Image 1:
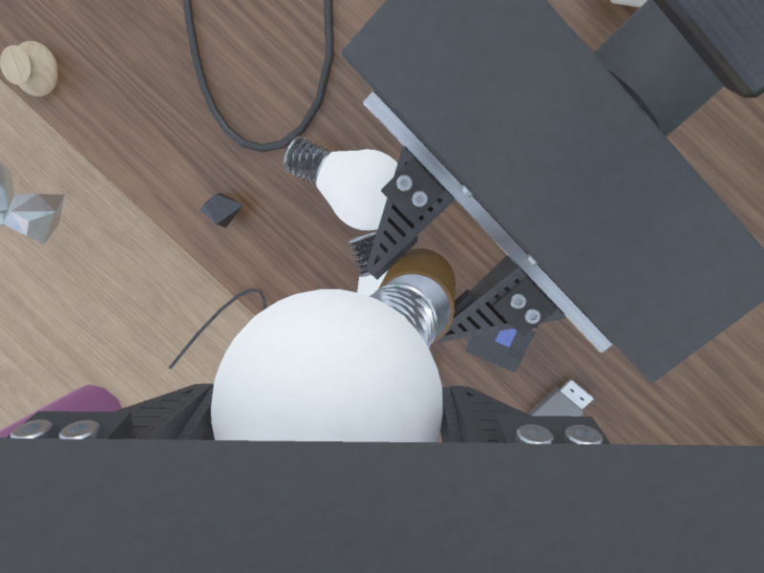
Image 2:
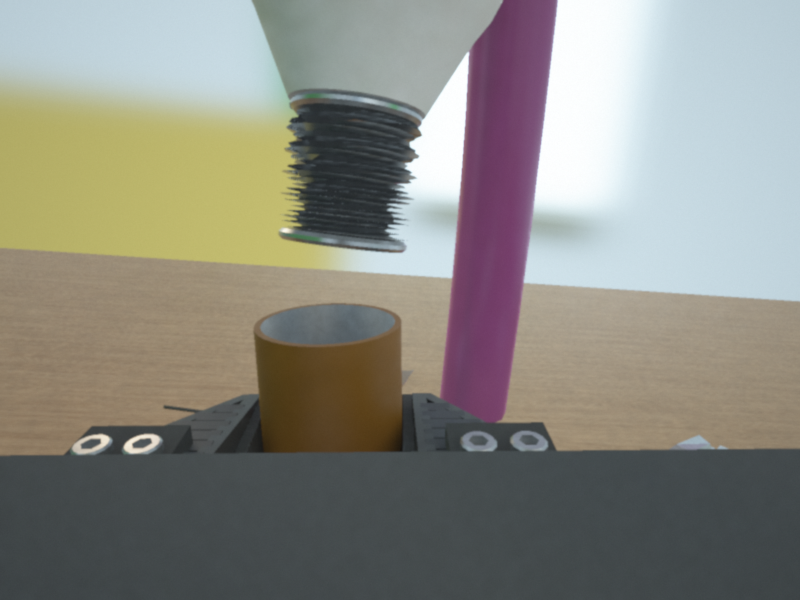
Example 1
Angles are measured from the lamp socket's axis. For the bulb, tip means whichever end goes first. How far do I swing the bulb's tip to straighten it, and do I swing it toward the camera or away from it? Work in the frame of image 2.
6°, away from the camera
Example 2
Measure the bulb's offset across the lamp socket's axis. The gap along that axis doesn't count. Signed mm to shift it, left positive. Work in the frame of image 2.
3 mm
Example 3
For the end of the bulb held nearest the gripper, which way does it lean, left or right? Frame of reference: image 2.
right
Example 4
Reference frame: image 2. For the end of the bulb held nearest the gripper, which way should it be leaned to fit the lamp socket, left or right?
left
